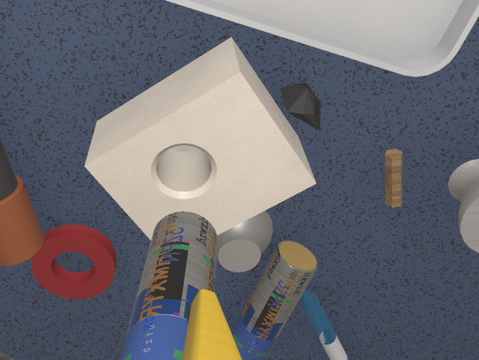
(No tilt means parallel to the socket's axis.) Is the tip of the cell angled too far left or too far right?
Too far right

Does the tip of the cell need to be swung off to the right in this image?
No.

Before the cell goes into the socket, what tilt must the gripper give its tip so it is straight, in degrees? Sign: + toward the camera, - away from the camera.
+7.4°
